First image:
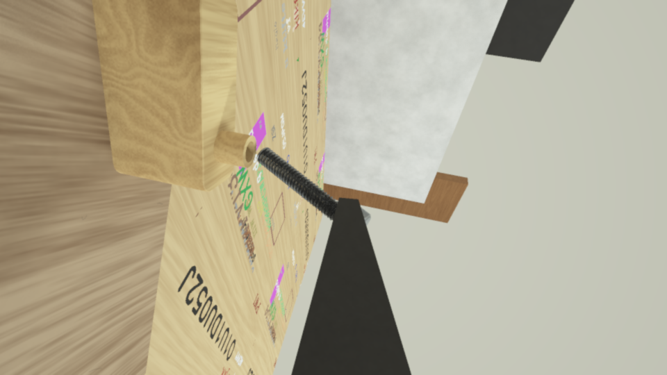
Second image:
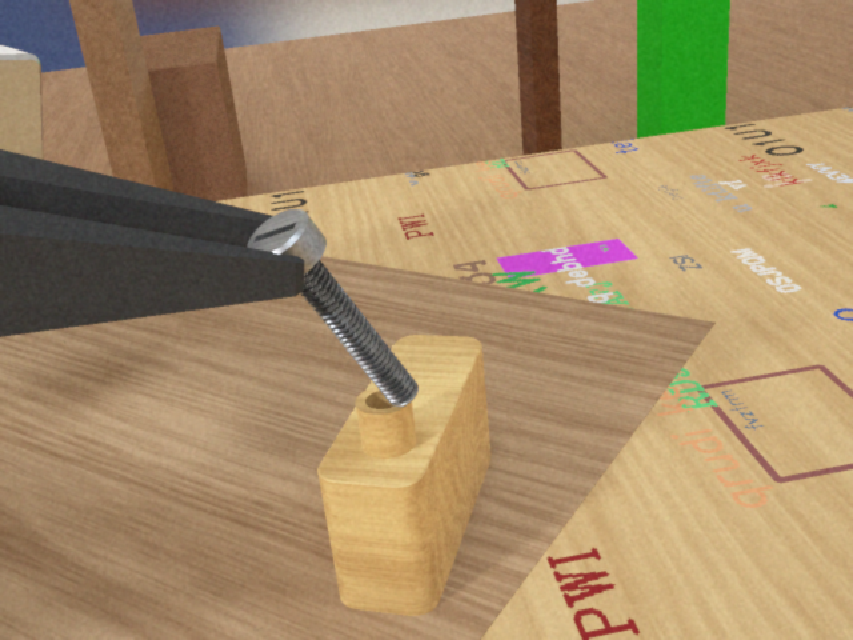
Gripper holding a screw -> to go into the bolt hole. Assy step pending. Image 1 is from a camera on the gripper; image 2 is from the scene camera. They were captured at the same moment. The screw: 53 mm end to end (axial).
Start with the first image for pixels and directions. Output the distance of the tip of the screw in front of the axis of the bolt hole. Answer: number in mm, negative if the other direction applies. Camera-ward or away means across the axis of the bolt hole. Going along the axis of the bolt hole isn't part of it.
-6.8

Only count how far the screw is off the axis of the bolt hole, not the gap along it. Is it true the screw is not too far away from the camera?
No

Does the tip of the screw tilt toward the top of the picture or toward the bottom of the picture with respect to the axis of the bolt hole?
up

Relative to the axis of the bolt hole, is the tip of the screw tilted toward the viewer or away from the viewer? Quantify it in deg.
13° away

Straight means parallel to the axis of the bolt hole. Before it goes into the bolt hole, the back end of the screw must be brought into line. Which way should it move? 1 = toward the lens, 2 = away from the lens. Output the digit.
2

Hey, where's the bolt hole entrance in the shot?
(250, 151)

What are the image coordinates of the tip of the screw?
(262, 154)

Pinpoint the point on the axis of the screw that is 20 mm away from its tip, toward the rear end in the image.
(296, 181)

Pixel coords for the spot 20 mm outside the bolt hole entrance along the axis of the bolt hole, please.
(296, 161)

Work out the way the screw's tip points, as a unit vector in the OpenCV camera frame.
[-0.76, -0.58, 0.27]

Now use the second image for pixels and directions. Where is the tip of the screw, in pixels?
(404, 394)

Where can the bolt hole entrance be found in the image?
(383, 399)

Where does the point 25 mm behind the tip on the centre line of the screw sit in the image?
(348, 324)

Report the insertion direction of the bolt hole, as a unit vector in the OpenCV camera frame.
[0.10, 0.89, 0.44]

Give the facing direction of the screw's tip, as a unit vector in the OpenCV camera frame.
[0.48, 0.66, 0.58]

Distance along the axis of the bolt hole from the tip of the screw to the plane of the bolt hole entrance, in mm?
3.1 mm

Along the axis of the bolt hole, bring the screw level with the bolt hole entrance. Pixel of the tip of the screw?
(406, 406)

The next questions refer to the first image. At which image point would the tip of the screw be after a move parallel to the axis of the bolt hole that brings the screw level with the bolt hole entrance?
(255, 152)

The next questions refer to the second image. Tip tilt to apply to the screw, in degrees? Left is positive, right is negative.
+25°

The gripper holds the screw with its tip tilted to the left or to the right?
The tip is tilted to the right.
